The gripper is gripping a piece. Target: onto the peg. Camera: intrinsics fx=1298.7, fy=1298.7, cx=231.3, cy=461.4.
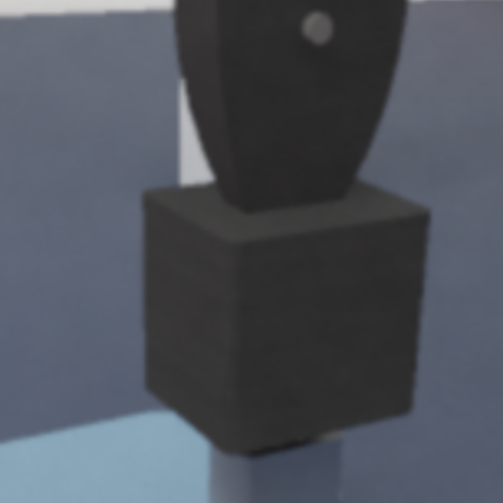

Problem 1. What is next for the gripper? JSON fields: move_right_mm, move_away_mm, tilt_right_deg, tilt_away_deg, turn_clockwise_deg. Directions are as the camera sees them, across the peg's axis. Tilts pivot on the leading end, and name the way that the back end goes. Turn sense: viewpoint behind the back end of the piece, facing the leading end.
{"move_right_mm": 0.0, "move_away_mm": 0.0, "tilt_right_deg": 0, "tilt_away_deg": 0, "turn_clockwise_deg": 0}
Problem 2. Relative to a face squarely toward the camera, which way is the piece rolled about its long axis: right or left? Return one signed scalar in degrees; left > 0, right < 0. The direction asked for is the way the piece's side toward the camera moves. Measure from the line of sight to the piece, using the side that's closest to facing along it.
-31.9
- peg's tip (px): (275, 431)
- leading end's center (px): (276, 400)
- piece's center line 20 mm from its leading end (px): (282, 242)
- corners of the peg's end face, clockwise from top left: (202, 426), (303, 403), (349, 435), (244, 460)
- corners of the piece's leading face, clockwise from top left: (140, 387), (318, 351), (418, 413), (226, 459)
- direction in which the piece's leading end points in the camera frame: [-0.02, 0.89, 0.45]
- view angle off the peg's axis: 64.4°
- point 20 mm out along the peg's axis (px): (281, 277)
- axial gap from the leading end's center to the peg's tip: 4.2 mm
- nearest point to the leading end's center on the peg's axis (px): (276, 400)
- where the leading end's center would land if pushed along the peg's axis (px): (275, 431)
